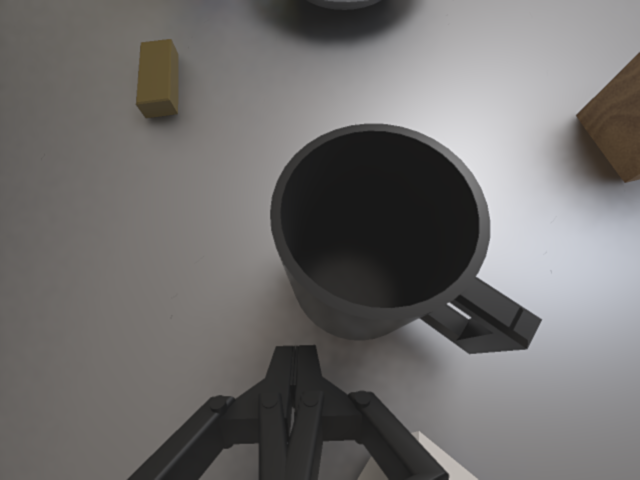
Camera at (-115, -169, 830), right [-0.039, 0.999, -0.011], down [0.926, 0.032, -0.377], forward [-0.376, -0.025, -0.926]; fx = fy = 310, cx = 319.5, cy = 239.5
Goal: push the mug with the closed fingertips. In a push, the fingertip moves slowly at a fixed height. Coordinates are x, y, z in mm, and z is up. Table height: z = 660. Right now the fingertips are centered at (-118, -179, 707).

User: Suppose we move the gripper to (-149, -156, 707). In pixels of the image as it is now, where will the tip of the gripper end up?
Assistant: (357, 278)

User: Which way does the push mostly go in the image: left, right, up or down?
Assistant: up

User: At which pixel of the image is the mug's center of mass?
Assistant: (374, 260)

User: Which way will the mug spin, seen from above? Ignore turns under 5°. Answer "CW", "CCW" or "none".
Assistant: none
